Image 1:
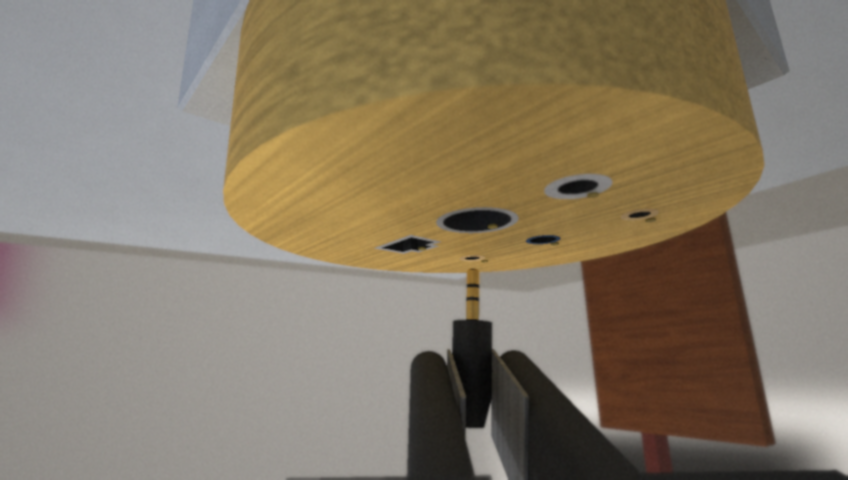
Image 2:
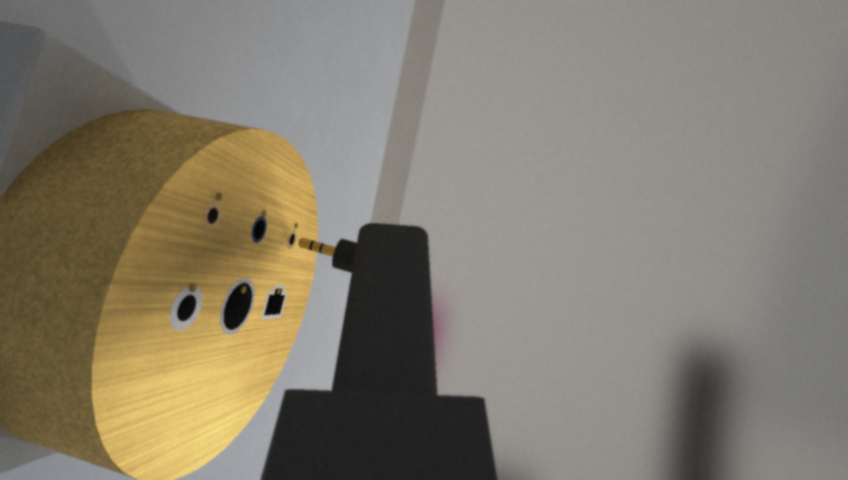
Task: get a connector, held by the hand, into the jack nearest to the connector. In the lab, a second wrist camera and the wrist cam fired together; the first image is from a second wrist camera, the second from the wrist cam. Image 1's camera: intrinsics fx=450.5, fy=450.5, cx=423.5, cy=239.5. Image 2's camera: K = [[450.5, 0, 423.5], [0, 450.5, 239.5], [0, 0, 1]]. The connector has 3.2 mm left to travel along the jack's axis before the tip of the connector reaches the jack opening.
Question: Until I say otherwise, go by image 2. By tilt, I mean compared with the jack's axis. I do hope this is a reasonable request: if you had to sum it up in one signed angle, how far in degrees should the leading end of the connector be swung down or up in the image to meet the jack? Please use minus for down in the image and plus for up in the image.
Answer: -3°
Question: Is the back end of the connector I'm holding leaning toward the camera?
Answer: No.
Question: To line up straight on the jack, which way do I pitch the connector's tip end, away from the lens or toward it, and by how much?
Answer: Away from the lens, 2°
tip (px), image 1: (473, 269)
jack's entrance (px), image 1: (472, 258)
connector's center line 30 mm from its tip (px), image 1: (471, 385)
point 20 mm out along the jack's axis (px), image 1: (476, 332)
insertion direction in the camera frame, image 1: [-0.02, -0.96, 0.27]
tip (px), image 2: (300, 242)
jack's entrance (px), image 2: (292, 239)
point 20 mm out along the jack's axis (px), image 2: (346, 252)
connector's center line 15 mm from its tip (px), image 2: (341, 253)
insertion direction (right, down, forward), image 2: [-0.96, -0.21, 0.16]
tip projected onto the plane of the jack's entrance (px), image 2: (291, 240)
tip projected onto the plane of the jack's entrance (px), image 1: (472, 257)
